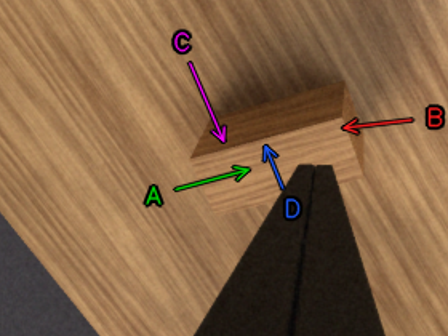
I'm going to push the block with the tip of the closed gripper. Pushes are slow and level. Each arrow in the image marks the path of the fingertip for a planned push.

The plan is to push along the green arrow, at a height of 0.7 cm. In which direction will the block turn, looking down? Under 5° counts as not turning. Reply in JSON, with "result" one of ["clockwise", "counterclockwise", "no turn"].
{"result": "counterclockwise"}
